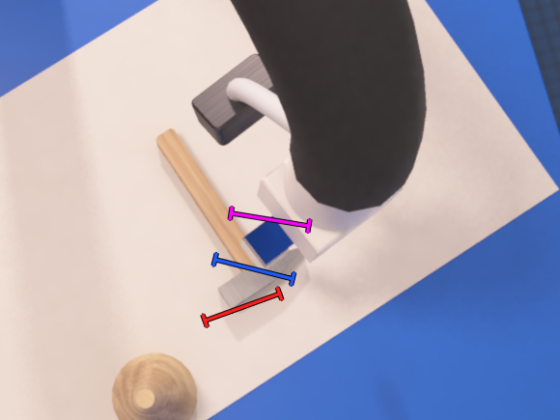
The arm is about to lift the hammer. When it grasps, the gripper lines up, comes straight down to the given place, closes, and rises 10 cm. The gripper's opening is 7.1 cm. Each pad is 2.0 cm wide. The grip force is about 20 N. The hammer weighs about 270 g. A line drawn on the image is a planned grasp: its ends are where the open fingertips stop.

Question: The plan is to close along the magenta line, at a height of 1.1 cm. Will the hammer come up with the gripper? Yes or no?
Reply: No
